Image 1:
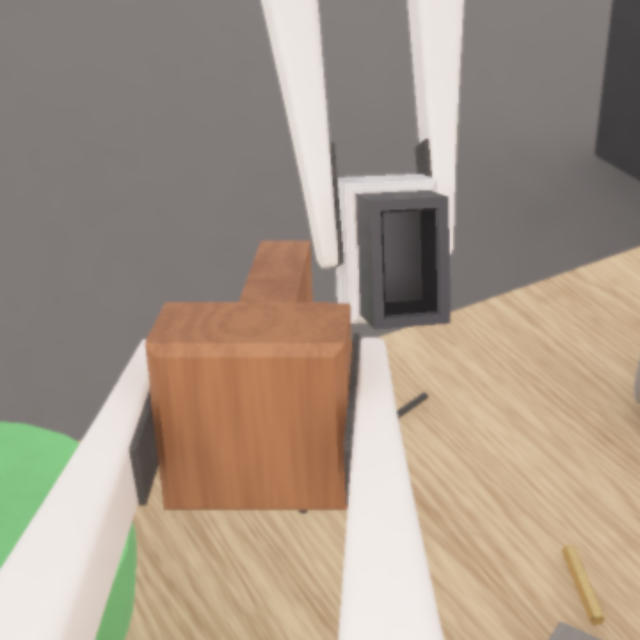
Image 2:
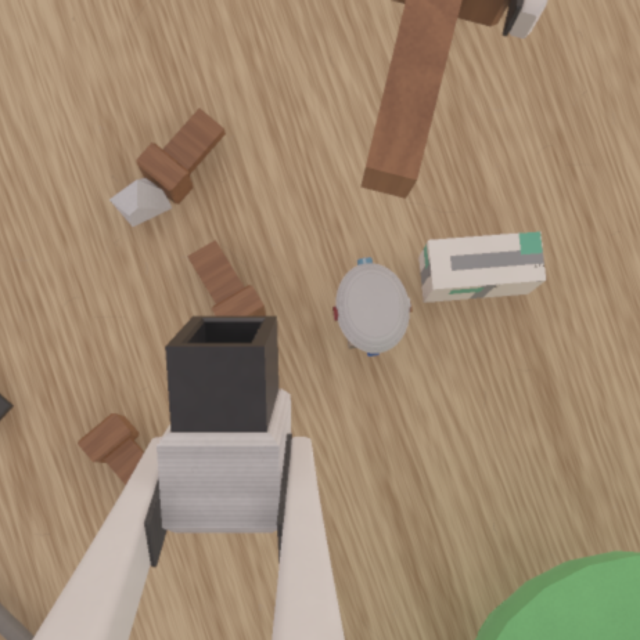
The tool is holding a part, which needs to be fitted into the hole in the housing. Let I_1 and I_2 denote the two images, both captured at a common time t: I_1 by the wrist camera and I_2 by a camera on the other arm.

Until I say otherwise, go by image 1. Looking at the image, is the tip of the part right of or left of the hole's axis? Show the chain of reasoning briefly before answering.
Tip at [288, 290], hole at [411, 263]
Gap along the axis ≈ 18.2 mm
Pushed straight in, it lands at [271, 267]
Its miss has a component of 139.9 px left
Scale that way ≈ 6.84 px/mm
Offset = 139.9 / 6.84 = 20.5 mm
Final answer: left
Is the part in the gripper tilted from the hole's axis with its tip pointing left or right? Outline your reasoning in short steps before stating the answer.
Tip at [288, 290]
30 mm back along its center line: [257, 407]
If it were straight, that would be at [327, 344]
The difference has a component of 69.9 px left
At about 9.99 px/mm, that's 69.9 / 9.99 = 7.0 mm
Its back end leans asin(7.0 / 30) = 13° that way, so its tip points right
Final answer: right
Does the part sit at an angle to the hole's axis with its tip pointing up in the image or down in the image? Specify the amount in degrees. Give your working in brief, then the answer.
Tip at [288, 290]
30 mm back along its center line: [257, 407]
If it were straight, that would be at [327, 344]
The difference has a component of 62.4 px down in the image
At about 9.65 px/mm, that's 62.4 / 9.65 = 6.5 mm
Its back end leans asin(6.5 / 30) = 13° that way, so its tip points up in the image
Final answer: 13° up
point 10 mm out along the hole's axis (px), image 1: [428, 274]
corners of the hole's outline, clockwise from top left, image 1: [383, 213], [436, 210], [438, 312], [386, 316]
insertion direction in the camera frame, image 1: [-0.25, -0.20, 0.95]
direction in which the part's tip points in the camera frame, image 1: [-0.01, -0.42, 0.91]
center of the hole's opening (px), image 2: [225, 329]
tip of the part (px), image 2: [387, 183]
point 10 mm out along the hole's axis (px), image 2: [222, 251]
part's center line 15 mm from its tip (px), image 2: [417, 59]
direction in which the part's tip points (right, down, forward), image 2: [-0.24, 0.97, 0.09]
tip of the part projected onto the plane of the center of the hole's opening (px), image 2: [384, 330]
